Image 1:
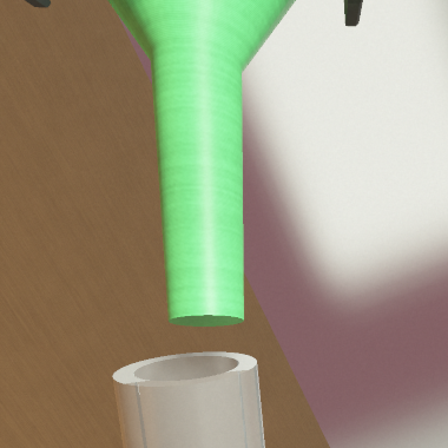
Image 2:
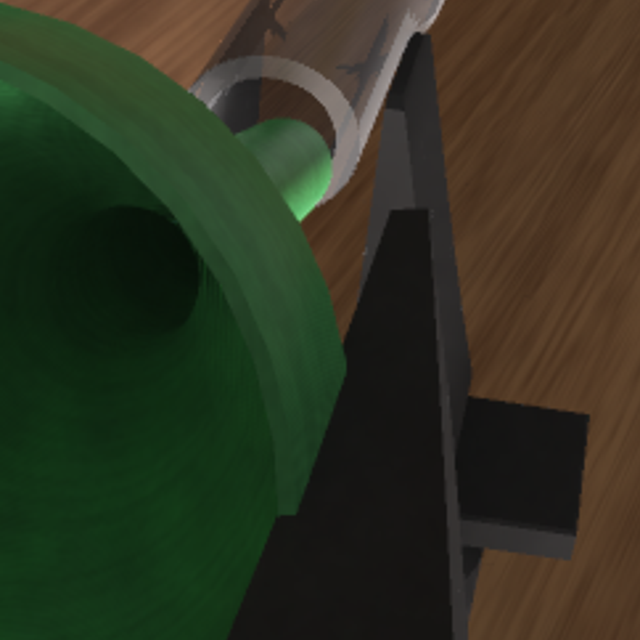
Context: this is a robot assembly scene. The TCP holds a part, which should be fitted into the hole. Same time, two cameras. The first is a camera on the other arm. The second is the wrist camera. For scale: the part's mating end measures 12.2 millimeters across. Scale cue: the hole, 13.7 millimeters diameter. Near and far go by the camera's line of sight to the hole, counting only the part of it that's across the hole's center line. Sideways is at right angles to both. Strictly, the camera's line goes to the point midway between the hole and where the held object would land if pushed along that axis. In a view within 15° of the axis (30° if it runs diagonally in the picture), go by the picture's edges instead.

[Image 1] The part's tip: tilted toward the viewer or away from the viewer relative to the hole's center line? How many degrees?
20 degrees toward
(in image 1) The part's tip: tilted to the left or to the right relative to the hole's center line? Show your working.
Tip at (206, 321)
30 mm back along its center line: (199, 117)
If it were straight, that would be at (181, 93)
The difference has a component of 17.4 px to the right
At about 7.99 px/mm, that's 17.4 / 7.99 = 2.2 mm
Its rear end leans asin(2.2 / 30) = 4° that way, so its tip points to the left
So: left
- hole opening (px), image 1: (187, 367)
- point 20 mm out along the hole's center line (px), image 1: (170, 224)
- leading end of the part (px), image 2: (282, 167)
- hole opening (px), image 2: (268, 136)
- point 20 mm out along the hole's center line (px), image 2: (206, 252)
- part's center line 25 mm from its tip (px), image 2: (190, 233)
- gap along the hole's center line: 6.5 mm
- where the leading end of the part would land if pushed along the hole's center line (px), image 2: (299, 133)
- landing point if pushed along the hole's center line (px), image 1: (211, 365)
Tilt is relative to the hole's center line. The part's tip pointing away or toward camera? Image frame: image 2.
away
